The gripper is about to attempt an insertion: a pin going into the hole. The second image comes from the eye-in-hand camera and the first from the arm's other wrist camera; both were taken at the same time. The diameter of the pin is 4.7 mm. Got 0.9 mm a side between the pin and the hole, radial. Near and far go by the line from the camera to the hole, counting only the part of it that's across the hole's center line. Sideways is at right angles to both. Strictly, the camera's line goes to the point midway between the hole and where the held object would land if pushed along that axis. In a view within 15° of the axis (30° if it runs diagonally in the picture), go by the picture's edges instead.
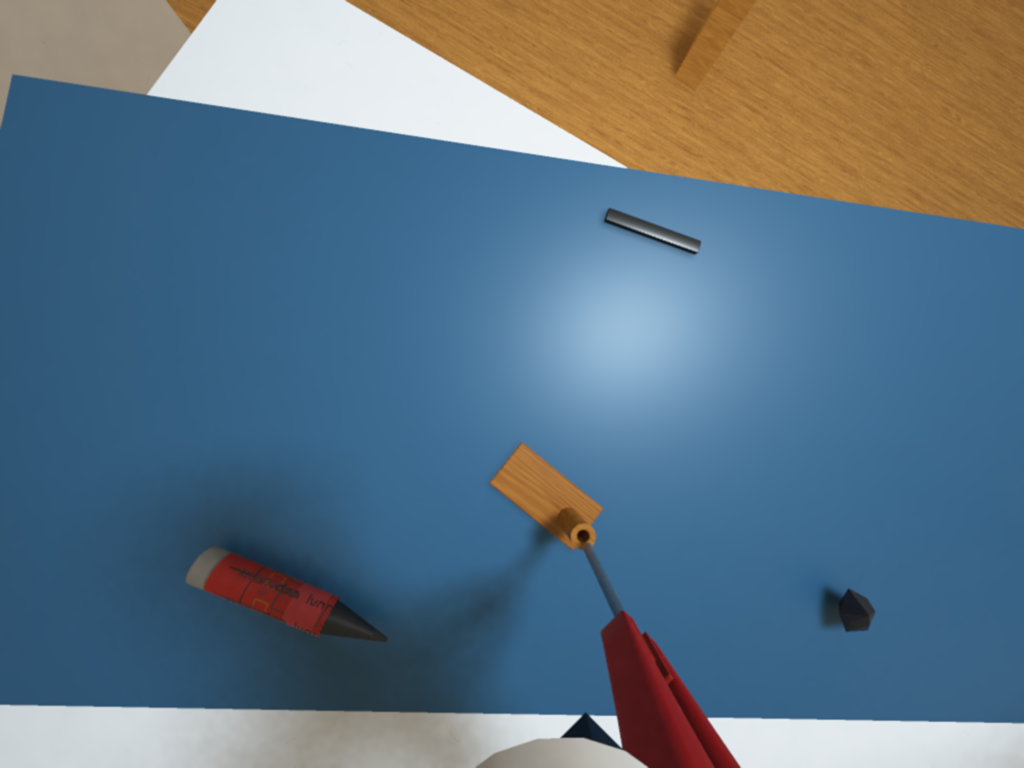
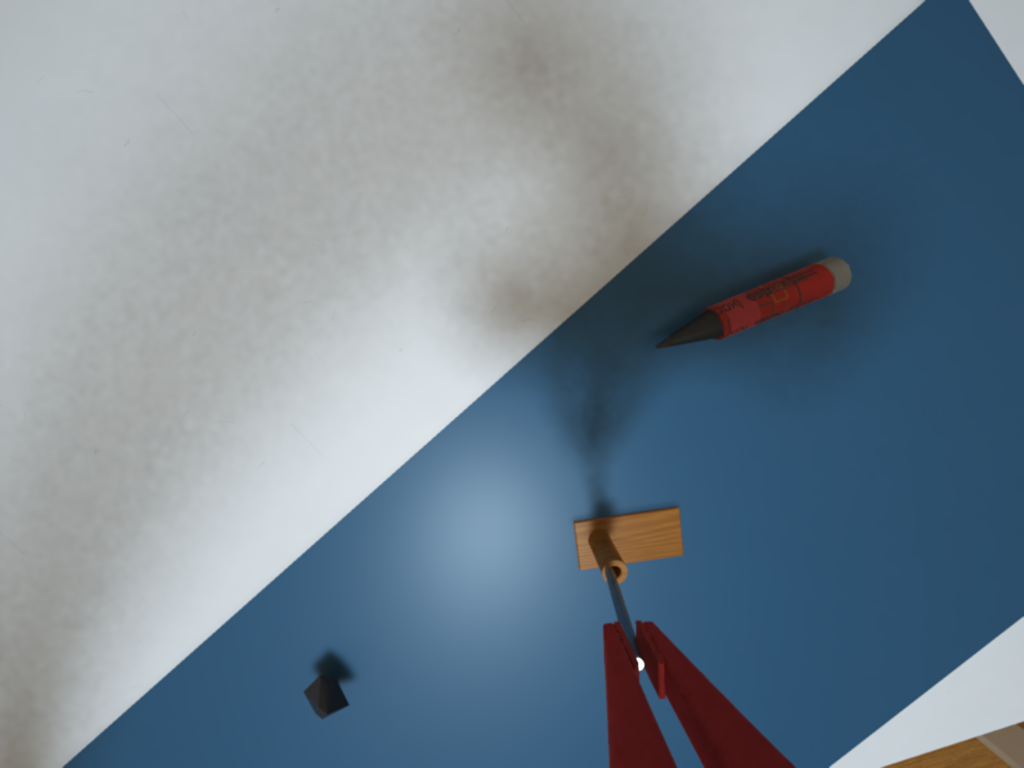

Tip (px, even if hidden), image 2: [609, 571]
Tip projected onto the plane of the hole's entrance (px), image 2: [608, 569]

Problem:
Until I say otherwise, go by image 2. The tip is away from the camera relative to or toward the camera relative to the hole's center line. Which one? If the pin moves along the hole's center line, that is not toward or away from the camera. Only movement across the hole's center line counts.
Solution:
Toward

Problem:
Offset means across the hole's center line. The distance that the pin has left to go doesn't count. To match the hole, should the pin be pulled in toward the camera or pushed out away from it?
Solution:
Pushed out
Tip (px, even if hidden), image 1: [586, 546]
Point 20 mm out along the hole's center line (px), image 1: [596, 552]

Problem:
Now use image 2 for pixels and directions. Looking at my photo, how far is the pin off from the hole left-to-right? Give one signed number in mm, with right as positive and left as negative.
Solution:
-2.4 mm
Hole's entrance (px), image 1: [583, 536]
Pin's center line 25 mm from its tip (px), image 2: [617, 598]
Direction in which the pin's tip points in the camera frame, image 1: [-0.08, -0.14, 0.99]

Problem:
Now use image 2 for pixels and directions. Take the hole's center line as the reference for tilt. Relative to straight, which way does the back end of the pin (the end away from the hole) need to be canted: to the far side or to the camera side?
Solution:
Far side

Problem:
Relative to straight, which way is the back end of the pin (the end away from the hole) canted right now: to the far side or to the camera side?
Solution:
Camera side
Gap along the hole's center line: 2.2 mm
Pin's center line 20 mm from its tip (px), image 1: [599, 572]
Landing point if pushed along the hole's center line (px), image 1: [585, 544]
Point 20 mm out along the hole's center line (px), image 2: [628, 600]
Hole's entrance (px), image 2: [615, 572]
